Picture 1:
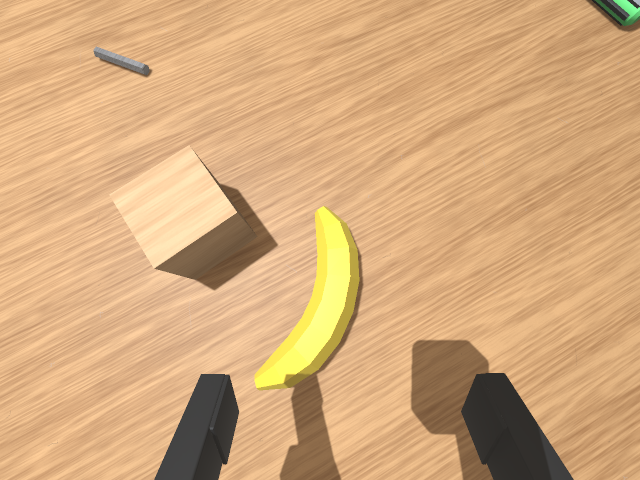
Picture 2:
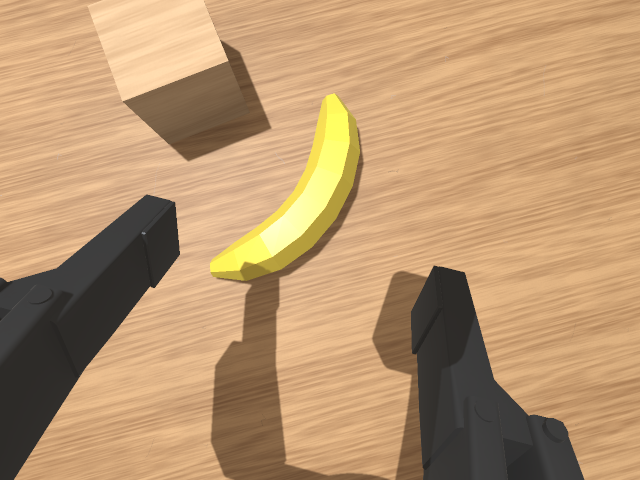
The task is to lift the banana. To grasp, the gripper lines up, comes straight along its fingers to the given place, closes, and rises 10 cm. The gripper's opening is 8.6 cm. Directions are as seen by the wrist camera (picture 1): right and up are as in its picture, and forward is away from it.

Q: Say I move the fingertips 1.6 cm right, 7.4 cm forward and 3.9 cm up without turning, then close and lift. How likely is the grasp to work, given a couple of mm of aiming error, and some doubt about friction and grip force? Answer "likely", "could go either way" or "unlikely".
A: could go either way

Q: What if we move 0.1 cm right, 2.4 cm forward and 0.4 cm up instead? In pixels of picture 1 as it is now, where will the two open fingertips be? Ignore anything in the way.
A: (252, 357) and (442, 356)

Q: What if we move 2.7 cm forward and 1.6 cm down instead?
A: (251, 399) and (438, 399)

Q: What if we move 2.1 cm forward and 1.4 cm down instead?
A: (248, 400) and (443, 400)
